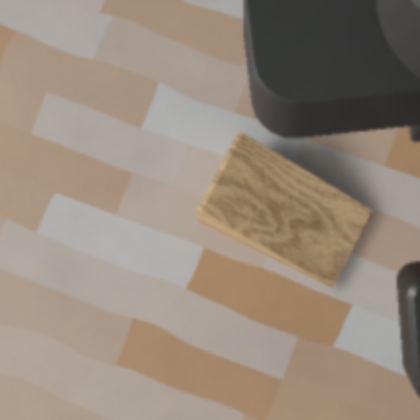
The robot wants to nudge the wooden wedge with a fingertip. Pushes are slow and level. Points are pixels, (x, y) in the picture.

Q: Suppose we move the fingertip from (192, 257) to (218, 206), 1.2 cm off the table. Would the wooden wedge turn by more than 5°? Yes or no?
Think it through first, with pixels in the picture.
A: In the picture, it goes mostly up.
The center of mass is at (268, 203).
The push's line passes left of the center of mass.
Pushing up, left of the center of mass, turns it clockwise.
Answer: Yes
